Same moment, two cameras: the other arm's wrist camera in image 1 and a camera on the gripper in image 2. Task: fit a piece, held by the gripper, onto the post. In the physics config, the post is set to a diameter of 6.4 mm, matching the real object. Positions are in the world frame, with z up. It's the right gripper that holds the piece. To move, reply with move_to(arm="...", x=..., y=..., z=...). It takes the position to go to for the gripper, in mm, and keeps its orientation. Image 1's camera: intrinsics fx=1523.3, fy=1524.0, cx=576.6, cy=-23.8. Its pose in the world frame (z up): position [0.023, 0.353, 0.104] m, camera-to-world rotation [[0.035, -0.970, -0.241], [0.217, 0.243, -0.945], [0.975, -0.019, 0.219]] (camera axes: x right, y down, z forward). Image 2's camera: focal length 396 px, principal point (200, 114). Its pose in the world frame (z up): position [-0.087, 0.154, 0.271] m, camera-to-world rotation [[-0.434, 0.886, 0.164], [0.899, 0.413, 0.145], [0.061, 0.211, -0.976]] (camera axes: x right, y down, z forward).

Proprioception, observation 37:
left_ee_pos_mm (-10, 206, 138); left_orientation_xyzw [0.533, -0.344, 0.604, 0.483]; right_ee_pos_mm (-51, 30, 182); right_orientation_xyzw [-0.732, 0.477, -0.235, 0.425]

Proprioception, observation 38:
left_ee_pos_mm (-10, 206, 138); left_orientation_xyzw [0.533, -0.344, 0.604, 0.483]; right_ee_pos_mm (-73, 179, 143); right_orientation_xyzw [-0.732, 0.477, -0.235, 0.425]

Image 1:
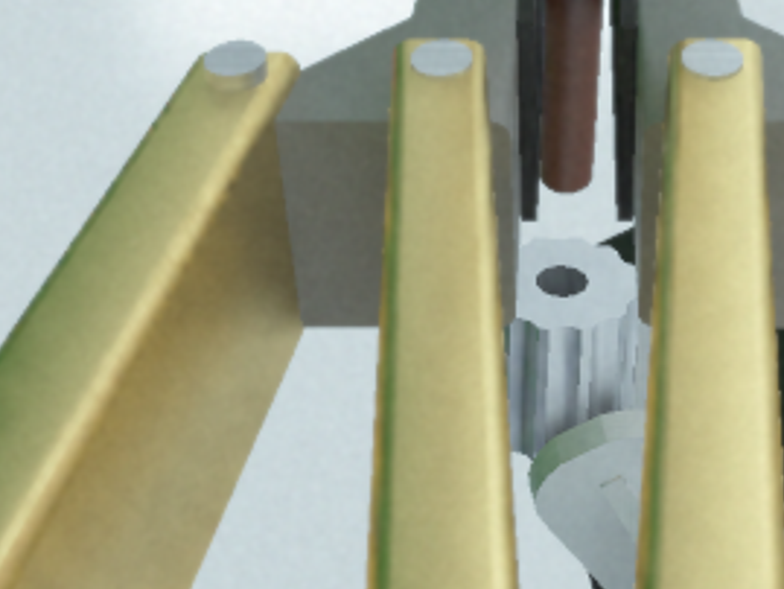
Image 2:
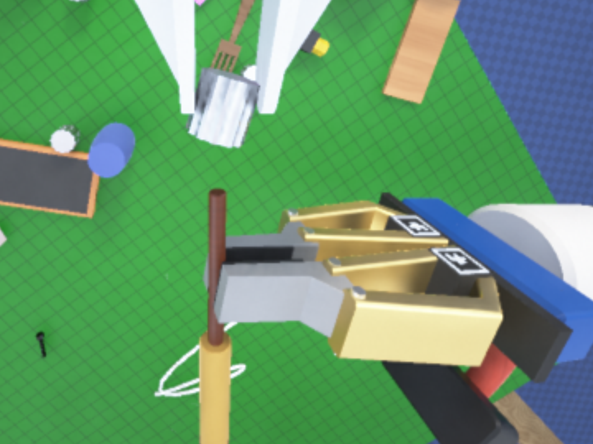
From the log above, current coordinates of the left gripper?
(-10, 206, 138)
